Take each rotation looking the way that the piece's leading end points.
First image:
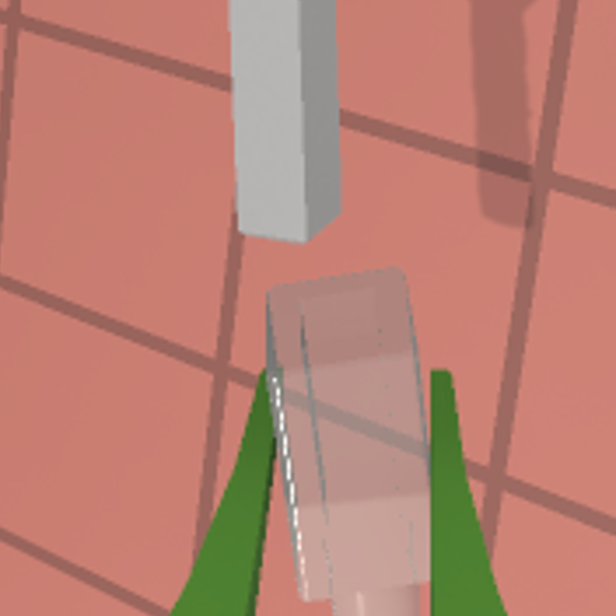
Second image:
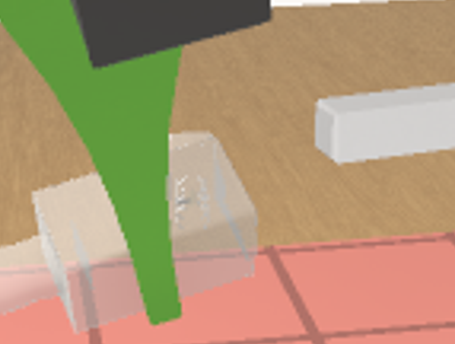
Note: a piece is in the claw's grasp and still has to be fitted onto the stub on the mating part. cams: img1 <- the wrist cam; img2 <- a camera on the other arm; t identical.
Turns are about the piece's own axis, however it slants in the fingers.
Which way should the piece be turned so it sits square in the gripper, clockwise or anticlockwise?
Anticlockwise

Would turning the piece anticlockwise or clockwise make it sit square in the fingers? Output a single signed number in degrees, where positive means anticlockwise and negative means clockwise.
+6
